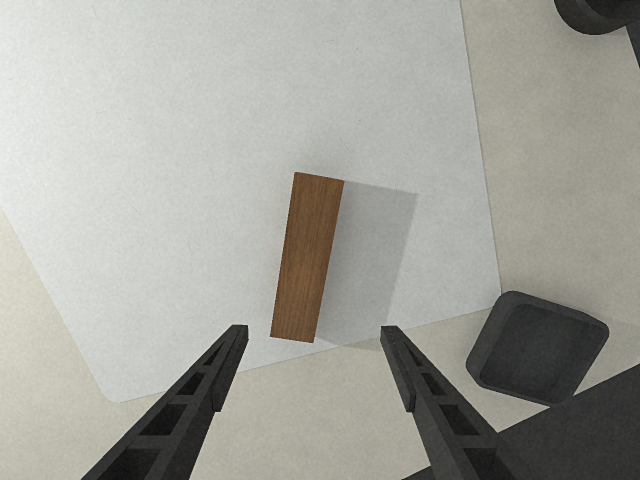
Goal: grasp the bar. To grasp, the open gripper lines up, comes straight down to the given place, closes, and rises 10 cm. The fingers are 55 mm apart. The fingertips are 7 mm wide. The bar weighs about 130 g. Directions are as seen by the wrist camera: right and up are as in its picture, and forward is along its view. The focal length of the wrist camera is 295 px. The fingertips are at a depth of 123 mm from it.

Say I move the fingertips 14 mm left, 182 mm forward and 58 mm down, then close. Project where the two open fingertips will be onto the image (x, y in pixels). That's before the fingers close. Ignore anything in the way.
[277, 332] and [330, 333]

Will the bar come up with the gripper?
No.
